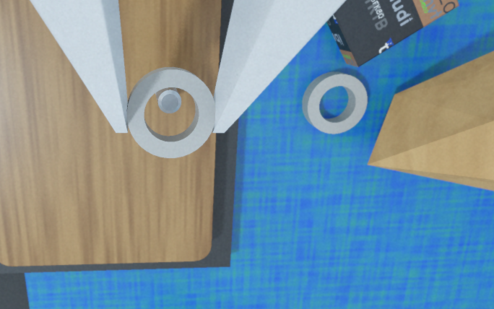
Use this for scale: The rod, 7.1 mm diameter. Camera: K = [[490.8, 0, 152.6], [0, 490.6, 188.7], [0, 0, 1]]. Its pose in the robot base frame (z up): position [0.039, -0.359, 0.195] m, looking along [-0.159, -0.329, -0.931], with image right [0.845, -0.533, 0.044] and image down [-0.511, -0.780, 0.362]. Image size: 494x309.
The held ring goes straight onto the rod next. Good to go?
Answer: Yes. It's lined up and straight, so slide it straight on.
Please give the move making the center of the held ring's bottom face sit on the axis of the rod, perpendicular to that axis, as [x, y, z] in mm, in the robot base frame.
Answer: [0.8, -0.8, 0.0]
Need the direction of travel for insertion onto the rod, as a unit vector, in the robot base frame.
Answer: [0.00, 0.00, -1.00]
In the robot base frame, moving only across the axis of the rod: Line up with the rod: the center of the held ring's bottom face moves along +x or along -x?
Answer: +x
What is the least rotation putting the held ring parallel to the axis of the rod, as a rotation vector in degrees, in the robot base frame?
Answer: [1, -1, 0]
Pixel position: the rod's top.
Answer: [169, 102]
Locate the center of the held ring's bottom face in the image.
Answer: [169, 110]
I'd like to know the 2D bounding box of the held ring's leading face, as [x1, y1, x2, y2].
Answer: [127, 66, 211, 151]
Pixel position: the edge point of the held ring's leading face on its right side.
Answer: [211, 109]
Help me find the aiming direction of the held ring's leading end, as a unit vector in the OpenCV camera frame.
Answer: [-0.05, -0.33, 0.94]
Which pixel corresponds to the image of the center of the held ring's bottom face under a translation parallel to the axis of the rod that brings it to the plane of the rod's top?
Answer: [166, 101]
